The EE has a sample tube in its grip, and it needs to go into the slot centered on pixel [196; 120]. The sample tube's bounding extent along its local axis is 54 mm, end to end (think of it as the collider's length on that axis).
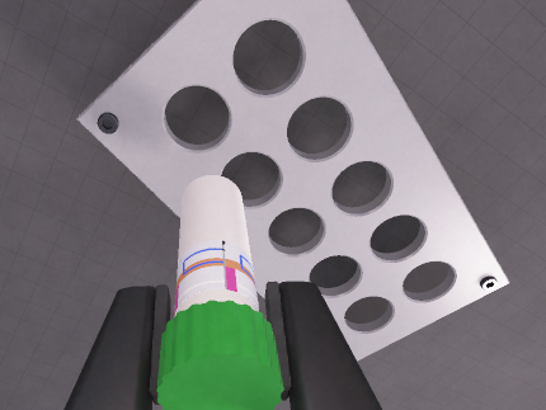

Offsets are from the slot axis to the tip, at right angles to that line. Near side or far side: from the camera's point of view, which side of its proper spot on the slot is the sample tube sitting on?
Far side
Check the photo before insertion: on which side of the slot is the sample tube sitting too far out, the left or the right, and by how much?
The right, 3.8 mm
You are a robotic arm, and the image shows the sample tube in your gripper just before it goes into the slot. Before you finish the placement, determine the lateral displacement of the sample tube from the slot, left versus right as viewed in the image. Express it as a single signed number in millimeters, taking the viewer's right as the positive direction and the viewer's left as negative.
+3.8 mm
